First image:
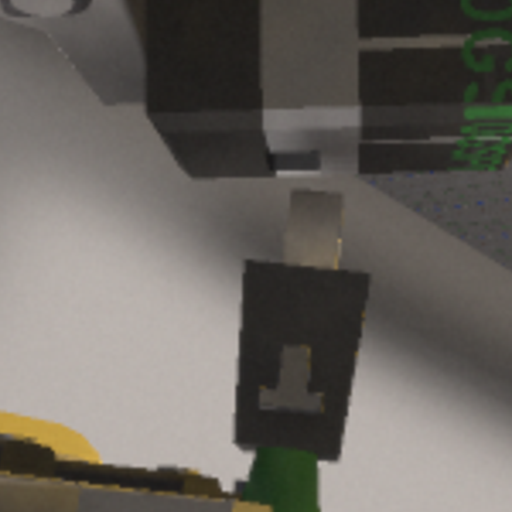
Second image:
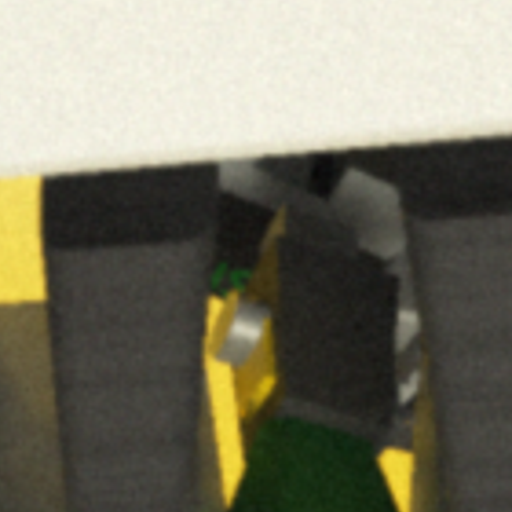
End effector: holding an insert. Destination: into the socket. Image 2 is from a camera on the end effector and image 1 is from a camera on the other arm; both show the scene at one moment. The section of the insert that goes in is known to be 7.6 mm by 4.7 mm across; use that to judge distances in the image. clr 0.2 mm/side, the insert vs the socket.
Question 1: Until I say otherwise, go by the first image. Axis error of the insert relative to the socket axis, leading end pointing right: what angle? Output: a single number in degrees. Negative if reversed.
8

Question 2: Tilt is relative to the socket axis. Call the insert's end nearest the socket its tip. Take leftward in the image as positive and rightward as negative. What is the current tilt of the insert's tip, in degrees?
-8°

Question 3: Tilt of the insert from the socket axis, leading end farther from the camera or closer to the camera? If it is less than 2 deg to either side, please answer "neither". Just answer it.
Farther

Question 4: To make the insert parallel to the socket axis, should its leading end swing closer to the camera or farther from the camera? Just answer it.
Closer

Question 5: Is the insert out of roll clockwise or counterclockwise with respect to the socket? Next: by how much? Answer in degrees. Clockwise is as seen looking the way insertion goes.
Clockwise, 1 deg

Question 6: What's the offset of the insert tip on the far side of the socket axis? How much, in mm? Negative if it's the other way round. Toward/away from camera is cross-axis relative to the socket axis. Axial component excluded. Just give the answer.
-2

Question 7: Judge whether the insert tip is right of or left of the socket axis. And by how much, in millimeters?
Right, 2 mm

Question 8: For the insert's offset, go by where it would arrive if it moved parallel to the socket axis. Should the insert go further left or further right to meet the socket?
left
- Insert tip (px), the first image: (318, 202)
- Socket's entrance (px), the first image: (293, 161)
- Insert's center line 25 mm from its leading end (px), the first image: (285, 475)
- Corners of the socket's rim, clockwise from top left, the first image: (263, 152), (319, 150), (321, 169), (269, 171)
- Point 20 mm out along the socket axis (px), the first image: (297, 374)
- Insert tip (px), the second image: (308, 234)
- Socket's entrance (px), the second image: (301, 165)
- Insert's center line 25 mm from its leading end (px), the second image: (316, 464)
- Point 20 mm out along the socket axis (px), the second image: (276, 360)
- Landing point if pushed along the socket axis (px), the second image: (314, 193)
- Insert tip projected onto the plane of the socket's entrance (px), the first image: (317, 154)
